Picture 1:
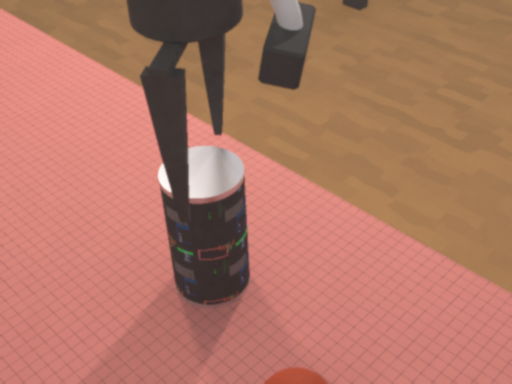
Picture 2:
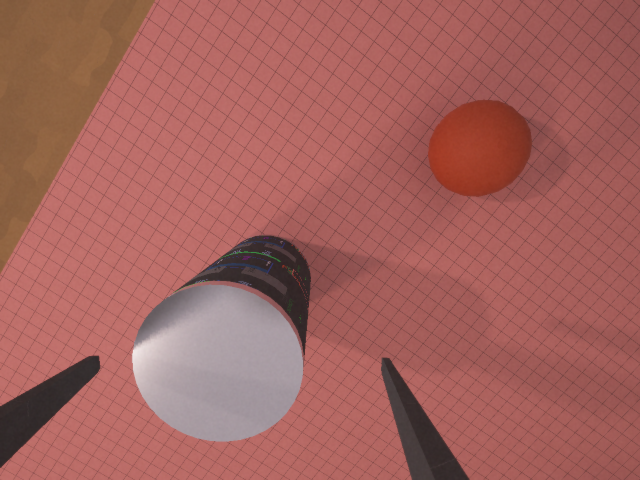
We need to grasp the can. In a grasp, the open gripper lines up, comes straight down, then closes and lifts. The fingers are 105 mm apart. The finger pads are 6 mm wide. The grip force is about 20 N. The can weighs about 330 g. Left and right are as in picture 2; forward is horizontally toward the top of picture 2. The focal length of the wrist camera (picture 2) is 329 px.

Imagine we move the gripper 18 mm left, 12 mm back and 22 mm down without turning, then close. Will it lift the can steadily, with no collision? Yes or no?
Yes

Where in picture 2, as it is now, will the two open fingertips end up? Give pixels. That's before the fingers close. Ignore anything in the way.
[94, 360] and [330, 362]

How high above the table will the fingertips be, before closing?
104 mm

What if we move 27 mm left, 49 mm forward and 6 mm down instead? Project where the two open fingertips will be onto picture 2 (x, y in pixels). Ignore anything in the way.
[20, 228] and [308, 230]

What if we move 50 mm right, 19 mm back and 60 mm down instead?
[262, 336] and [449, 337]
